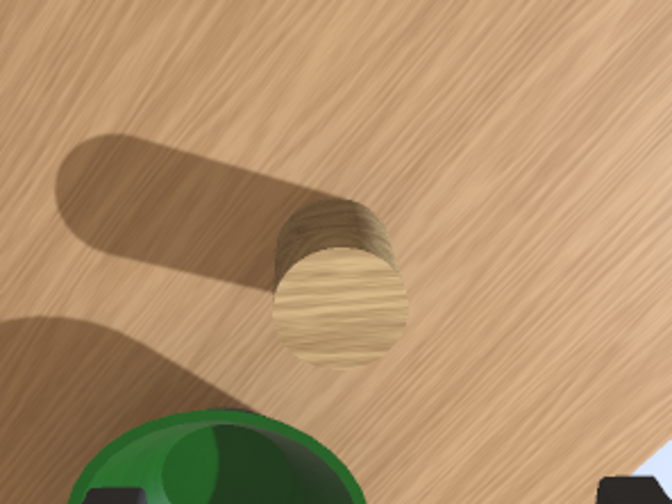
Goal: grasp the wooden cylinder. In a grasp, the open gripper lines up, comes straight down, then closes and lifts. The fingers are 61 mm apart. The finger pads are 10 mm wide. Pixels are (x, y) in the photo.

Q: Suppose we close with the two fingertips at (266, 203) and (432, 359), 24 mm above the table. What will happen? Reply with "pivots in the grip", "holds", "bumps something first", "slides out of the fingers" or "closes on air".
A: holds
